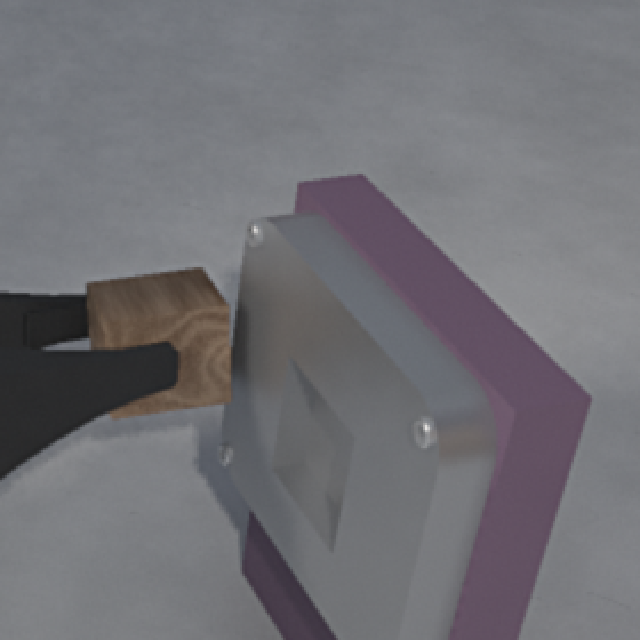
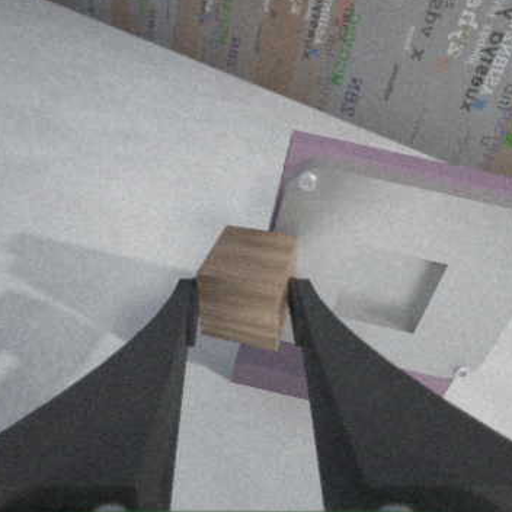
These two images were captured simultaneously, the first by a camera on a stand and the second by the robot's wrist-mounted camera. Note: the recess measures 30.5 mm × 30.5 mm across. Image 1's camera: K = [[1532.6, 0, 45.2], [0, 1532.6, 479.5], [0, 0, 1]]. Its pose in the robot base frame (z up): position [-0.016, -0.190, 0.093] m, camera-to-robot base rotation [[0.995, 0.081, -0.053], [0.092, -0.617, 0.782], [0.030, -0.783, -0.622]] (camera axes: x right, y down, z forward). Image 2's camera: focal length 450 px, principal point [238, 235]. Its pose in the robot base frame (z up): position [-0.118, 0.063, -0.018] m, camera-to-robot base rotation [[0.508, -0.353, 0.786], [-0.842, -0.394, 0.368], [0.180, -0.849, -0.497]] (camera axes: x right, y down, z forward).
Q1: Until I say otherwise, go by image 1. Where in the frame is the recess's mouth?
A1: [310, 454]
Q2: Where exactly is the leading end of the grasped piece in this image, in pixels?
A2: [217, 333]
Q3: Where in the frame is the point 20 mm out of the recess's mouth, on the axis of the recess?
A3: [223, 470]
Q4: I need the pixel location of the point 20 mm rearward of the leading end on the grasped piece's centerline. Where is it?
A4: [132, 345]
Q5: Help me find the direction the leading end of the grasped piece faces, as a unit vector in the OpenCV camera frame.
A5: [0.99, -0.15, 0.09]
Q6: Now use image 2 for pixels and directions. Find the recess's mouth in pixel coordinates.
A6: [386, 291]
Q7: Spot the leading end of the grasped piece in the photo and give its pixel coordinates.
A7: [261, 259]
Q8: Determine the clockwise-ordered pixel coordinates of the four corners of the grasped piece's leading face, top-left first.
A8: [226, 224], [298, 234], [294, 293], [228, 281]
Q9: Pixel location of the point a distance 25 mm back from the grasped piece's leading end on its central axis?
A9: [240, 307]
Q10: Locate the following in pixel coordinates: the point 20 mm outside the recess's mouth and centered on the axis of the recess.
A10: [396, 329]
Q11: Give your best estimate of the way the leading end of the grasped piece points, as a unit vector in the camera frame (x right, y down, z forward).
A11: [0.29, -0.51, 0.81]
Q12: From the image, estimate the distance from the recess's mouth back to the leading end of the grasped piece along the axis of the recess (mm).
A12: 3 mm
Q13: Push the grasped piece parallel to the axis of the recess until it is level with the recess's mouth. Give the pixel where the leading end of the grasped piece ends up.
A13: [262, 255]
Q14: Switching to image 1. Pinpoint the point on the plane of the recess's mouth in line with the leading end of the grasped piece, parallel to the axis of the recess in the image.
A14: [228, 332]
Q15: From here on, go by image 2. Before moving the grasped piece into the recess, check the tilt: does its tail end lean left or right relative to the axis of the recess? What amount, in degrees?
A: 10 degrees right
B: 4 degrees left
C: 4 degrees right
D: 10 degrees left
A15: D
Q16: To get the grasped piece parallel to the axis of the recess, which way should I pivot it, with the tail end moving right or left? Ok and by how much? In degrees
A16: right, 10 degrees
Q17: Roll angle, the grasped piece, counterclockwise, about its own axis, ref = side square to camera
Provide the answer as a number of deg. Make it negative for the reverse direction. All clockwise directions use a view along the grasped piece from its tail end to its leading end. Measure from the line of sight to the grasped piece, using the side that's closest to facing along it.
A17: 19
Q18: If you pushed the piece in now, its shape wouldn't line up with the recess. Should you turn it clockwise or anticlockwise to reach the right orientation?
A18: Turn it clockwise.
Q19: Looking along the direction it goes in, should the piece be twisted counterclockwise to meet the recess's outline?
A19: No.
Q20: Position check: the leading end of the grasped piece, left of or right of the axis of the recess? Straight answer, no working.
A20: left
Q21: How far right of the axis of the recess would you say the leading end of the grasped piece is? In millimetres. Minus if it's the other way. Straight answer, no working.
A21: -41
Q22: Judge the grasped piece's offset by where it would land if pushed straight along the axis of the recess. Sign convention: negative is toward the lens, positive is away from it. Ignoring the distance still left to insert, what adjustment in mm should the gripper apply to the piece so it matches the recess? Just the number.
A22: 17
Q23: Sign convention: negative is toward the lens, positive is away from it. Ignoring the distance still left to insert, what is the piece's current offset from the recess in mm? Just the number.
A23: -17
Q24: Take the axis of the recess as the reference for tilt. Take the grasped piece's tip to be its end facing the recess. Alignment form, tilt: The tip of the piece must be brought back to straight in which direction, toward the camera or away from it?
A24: The tip must be brought back 2° away from the camera.
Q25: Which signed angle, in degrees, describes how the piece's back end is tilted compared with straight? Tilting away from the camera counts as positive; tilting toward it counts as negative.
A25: +2°
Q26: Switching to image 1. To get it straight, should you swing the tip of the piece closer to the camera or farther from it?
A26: farther
